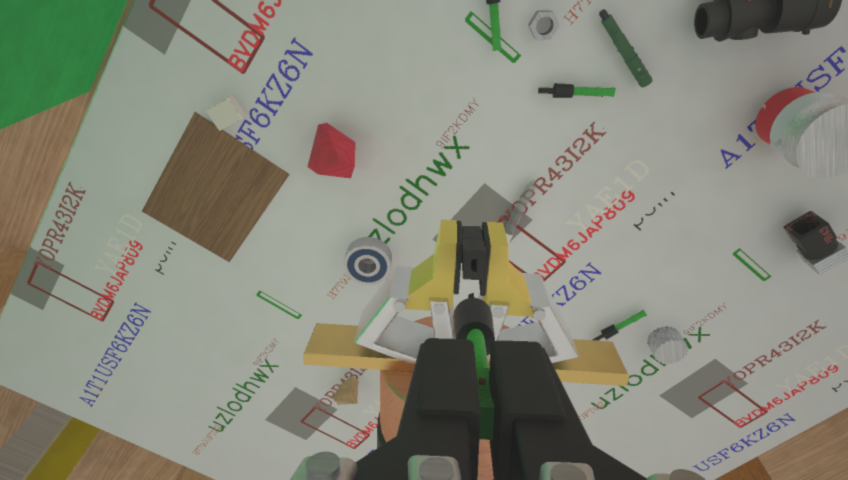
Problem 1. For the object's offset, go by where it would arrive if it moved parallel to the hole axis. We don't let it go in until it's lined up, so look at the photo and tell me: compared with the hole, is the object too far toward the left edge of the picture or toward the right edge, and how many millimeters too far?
Toward the left edge, 2.3 mm

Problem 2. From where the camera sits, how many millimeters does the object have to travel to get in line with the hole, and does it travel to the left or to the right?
2.3 mm, to the right

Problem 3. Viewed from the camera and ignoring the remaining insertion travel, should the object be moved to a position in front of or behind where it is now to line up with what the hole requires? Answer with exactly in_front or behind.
in_front

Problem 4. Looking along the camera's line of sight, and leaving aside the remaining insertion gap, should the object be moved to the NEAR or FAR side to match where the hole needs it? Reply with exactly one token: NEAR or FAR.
NEAR
